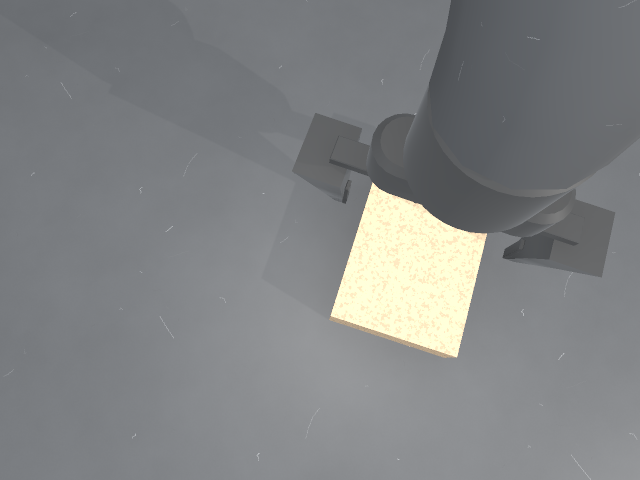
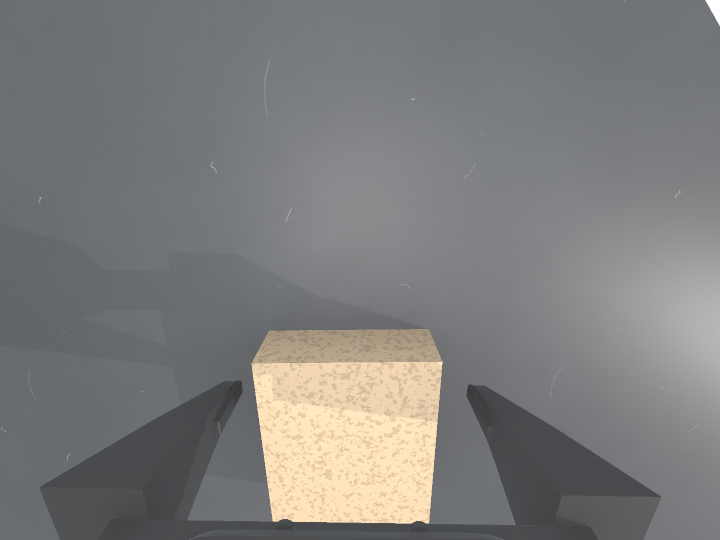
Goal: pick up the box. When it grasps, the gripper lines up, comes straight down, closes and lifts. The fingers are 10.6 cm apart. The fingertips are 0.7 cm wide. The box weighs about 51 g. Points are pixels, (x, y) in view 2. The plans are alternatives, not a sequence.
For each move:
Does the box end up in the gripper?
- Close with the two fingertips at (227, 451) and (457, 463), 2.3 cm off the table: Yes
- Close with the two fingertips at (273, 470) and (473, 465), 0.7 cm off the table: Yes
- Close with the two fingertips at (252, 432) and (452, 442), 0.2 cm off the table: Yes
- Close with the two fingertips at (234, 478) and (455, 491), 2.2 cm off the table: Yes
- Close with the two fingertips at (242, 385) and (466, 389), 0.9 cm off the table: Yes
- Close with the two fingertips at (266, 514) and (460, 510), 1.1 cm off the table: No
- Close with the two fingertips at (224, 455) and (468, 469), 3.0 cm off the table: No
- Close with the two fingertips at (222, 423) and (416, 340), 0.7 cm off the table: No
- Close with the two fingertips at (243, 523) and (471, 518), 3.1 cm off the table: No
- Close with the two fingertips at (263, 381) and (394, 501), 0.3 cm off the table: No
